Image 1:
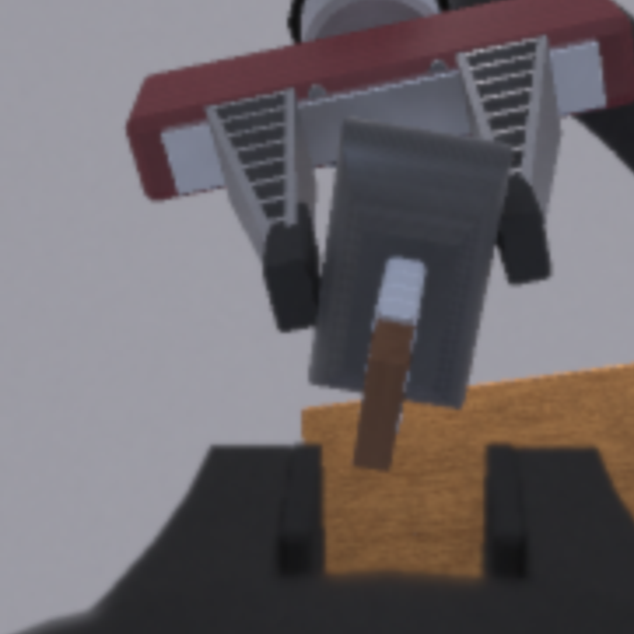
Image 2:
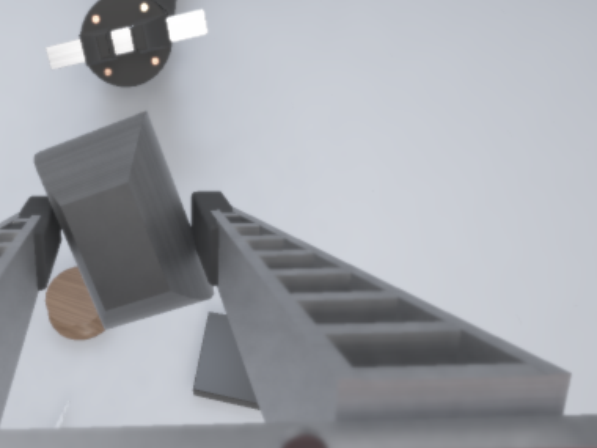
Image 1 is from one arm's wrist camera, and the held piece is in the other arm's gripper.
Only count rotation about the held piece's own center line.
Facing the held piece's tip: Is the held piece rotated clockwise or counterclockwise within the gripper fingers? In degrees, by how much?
Clockwise, 20 degrees
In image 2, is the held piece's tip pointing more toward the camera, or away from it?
Away
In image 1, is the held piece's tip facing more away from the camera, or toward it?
Toward
